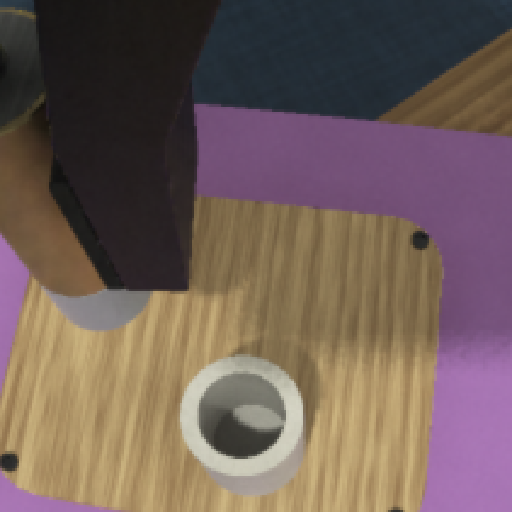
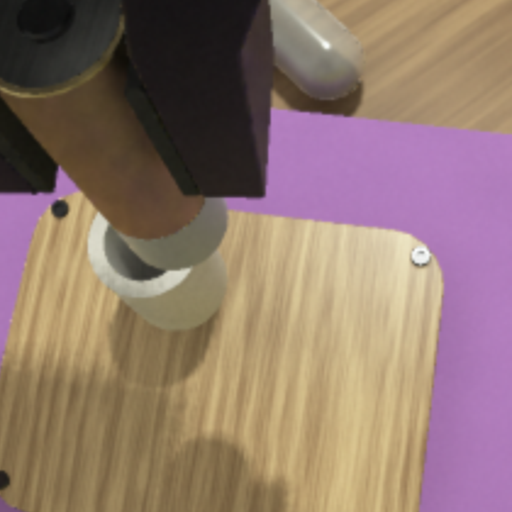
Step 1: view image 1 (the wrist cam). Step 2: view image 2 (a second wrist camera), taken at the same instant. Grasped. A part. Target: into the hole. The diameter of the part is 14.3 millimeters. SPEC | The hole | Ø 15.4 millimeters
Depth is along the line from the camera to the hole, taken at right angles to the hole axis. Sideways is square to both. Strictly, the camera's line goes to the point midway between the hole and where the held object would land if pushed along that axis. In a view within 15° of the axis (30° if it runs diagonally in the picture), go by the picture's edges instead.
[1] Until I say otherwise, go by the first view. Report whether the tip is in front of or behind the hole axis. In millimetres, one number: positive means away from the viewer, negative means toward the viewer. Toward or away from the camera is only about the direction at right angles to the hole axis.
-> 16

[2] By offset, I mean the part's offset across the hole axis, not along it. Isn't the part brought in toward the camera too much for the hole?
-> No

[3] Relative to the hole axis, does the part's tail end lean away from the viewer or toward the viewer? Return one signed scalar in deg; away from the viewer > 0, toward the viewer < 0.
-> 0

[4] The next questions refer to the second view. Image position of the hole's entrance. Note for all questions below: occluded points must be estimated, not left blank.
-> x=143, y=240

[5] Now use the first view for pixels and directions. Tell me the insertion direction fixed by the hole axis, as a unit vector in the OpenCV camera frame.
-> [0.00, 0.43, 0.90]

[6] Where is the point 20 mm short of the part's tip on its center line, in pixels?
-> x=66, y=219

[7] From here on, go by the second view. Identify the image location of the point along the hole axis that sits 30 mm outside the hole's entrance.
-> x=92, y=178

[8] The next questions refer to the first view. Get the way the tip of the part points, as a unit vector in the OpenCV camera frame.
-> [0.00, 0.43, 0.90]

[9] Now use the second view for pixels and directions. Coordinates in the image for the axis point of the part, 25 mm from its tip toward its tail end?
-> x=125, y=143

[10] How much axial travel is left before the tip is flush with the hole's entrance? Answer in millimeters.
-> 39 mm

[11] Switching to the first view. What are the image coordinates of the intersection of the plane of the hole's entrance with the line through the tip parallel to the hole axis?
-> x=152, y=361

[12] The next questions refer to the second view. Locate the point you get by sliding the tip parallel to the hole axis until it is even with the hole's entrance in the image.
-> x=227, y=293

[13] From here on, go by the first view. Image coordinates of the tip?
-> x=103, y=282

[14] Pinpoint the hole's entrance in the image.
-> x=241, y=414

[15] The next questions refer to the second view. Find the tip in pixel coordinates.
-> x=176, y=220

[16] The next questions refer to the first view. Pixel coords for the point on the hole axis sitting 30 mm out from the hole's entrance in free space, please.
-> x=224, y=368

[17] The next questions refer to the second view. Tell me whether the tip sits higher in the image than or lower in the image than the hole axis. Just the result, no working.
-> lower

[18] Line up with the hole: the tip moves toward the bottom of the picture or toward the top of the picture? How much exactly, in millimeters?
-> 9 mm up
